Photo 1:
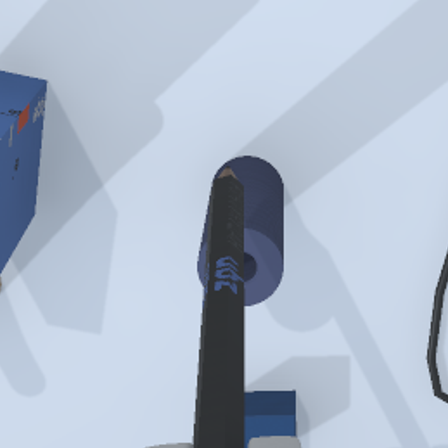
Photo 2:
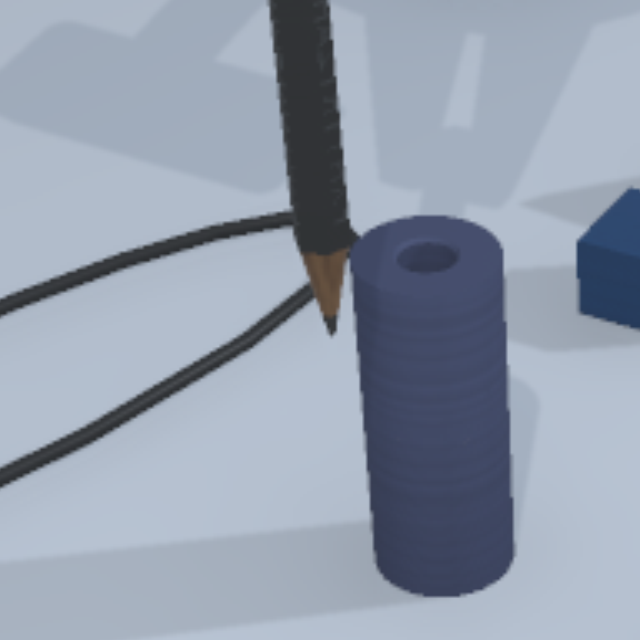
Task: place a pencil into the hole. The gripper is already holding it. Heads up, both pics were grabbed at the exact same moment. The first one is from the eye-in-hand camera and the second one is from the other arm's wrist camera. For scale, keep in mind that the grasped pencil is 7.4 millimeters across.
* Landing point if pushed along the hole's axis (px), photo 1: (228, 163)
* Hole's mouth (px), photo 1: (240, 268)
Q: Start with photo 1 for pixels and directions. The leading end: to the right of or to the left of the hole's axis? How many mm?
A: 5.5 mm left
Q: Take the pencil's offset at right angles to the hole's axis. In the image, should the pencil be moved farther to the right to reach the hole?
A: Yes
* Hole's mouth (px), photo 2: (426, 254)
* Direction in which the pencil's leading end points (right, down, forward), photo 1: [-0.02, -0.55, 0.84]
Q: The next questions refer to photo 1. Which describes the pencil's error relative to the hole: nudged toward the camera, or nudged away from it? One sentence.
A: It's nudged toward the camera.
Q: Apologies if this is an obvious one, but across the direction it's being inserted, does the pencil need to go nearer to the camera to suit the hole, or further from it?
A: further
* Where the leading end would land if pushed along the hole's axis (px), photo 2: (333, 352)
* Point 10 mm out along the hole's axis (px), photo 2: (422, 189)
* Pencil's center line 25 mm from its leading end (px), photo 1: (226, 213)
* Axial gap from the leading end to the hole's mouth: 2.8 mm
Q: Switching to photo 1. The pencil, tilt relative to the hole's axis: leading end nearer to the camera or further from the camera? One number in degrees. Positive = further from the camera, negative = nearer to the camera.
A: -2
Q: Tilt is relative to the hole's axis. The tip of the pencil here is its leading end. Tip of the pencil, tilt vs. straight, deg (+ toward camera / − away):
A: 2°
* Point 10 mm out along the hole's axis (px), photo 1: (238, 286)
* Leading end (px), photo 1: (227, 167)
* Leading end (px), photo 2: (332, 334)
